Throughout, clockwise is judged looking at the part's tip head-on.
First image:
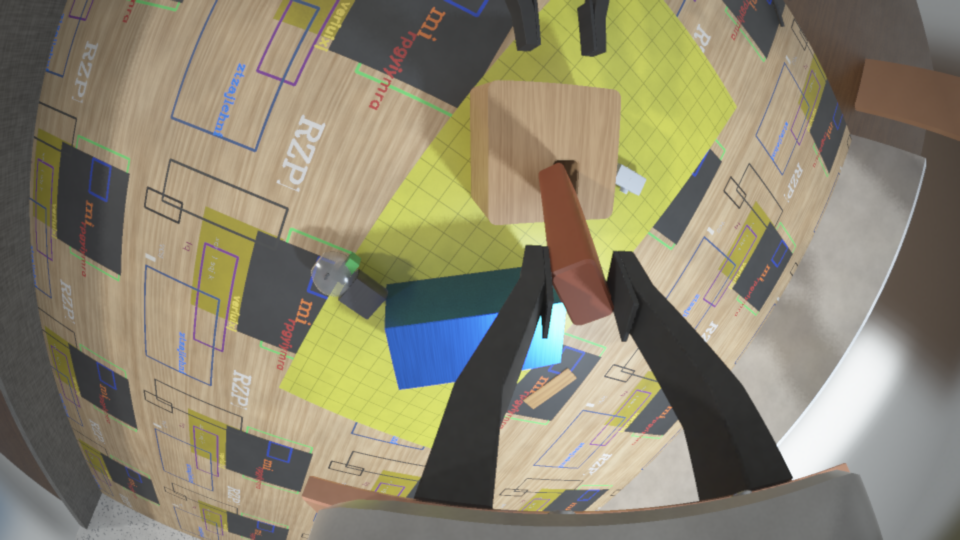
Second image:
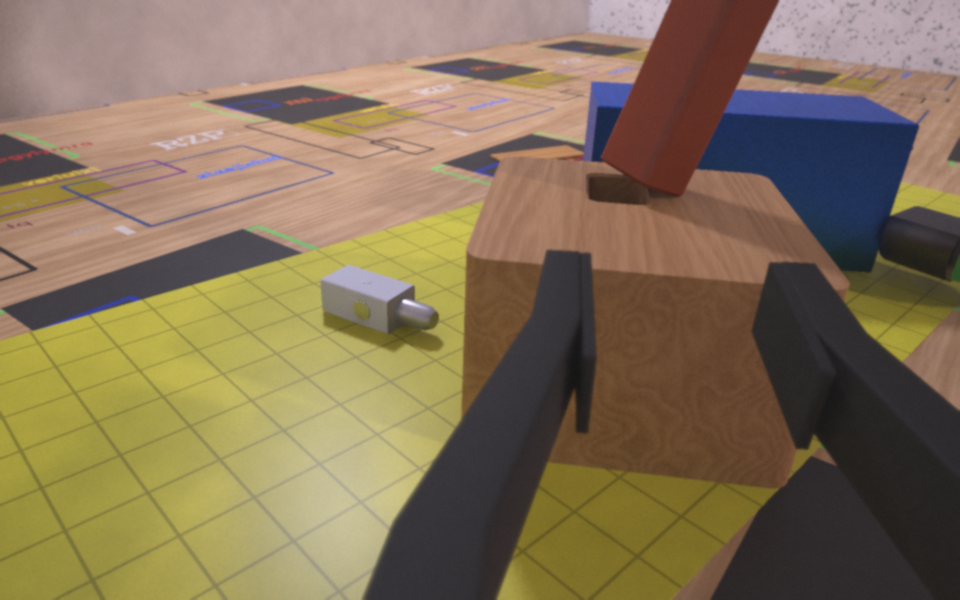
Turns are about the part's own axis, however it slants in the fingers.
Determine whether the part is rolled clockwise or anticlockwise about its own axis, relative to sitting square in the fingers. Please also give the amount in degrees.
clockwise, 29°
